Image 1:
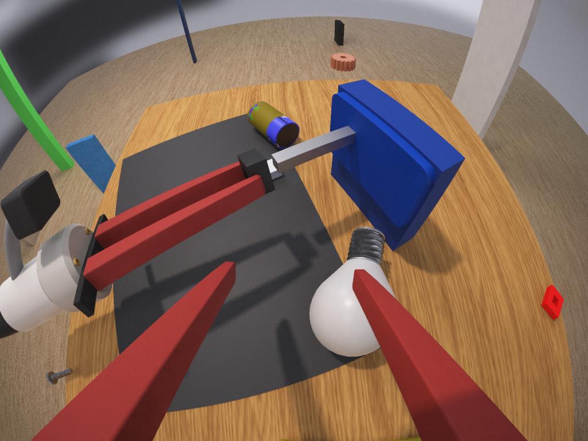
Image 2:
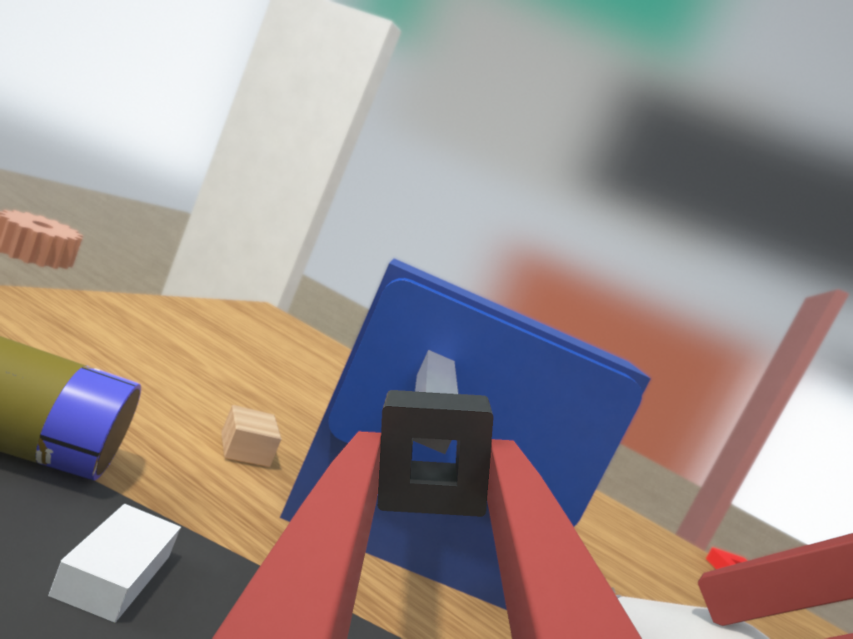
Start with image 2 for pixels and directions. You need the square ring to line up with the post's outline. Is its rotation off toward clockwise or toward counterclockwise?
It's off toward counterclockwise.
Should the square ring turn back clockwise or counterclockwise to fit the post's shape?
clockwise
